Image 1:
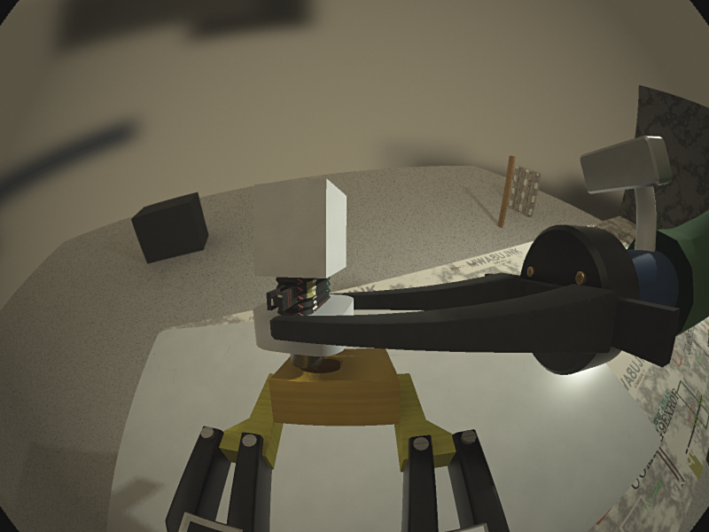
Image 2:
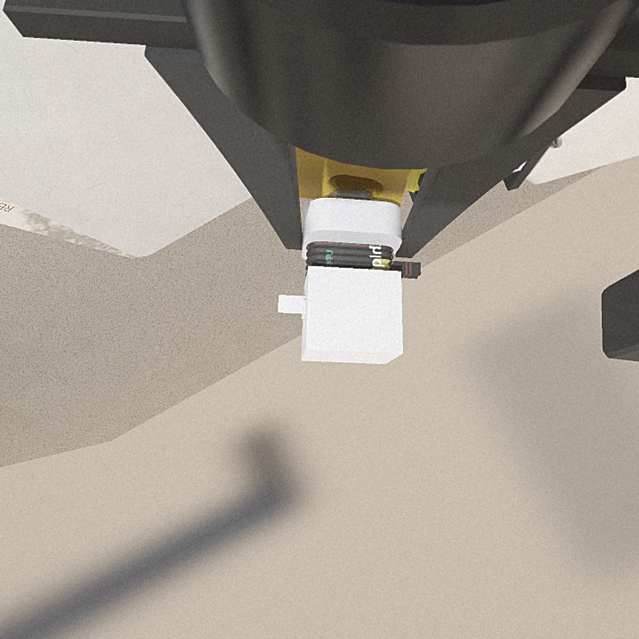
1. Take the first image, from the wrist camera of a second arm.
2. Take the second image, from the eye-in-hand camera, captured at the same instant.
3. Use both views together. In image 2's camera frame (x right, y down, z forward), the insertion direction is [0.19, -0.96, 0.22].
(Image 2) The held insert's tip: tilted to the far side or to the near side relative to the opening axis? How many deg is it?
Far side, 2°

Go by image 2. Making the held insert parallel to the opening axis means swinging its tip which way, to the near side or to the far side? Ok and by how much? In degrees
Near side, 2°
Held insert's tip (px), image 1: (309, 358)

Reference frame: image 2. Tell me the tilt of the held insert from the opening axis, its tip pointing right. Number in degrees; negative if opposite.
-9
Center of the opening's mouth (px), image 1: (322, 363)
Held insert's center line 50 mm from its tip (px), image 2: (349, 327)
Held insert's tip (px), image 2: (350, 197)

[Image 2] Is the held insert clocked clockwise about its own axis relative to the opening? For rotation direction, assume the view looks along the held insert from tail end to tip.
Yes

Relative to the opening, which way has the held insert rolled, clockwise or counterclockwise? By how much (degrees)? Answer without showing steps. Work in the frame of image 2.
Clockwise, 8°
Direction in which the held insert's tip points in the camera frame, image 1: [0.00, 0.99, 0.10]
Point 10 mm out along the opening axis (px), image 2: (351, 212)
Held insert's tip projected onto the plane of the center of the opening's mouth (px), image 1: (309, 362)

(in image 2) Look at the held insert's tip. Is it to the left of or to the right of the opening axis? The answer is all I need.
Left

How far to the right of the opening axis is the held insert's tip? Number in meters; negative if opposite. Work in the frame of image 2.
-0.0014
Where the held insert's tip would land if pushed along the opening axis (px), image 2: (351, 193)
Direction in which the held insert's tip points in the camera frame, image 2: [0.02, -0.97, 0.25]
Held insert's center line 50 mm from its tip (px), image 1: (305, 220)

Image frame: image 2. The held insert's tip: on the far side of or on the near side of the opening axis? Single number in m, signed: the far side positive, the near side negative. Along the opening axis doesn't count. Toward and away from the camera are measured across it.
0.0051
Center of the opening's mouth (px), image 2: (355, 187)

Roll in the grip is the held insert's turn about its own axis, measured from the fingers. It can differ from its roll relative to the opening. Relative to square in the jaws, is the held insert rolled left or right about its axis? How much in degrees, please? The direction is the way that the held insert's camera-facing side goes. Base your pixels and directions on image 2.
Right, 6°
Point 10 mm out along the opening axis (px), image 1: (320, 337)

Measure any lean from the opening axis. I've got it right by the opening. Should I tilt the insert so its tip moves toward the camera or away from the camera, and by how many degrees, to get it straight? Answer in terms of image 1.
Tip toward the camera, 9°

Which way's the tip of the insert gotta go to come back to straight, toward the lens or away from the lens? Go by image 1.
Toward
